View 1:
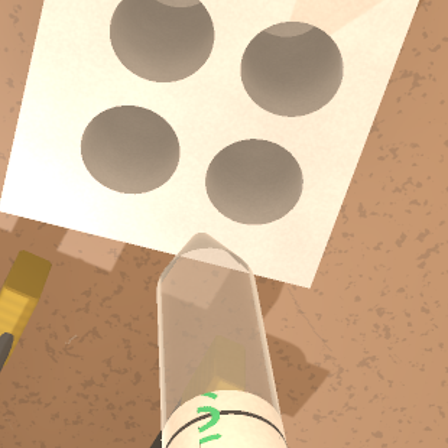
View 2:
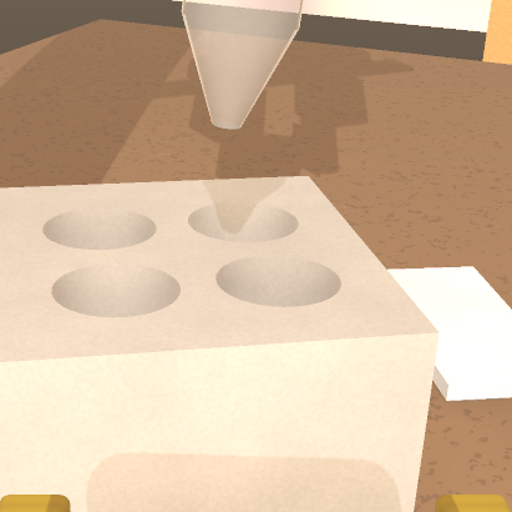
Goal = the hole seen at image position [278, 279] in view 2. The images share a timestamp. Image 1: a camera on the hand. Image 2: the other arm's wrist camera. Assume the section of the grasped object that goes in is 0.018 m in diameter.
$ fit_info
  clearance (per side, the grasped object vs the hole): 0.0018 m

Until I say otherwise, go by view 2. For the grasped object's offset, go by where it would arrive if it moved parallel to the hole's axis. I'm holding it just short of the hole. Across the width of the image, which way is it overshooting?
To the left.
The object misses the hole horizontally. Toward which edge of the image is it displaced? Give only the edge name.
left
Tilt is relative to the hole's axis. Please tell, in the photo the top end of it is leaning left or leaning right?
right
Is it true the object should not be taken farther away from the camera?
No
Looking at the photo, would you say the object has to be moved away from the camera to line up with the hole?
Yes
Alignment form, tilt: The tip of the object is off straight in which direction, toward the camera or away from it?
The tip is off straight by 3° toward the camera.
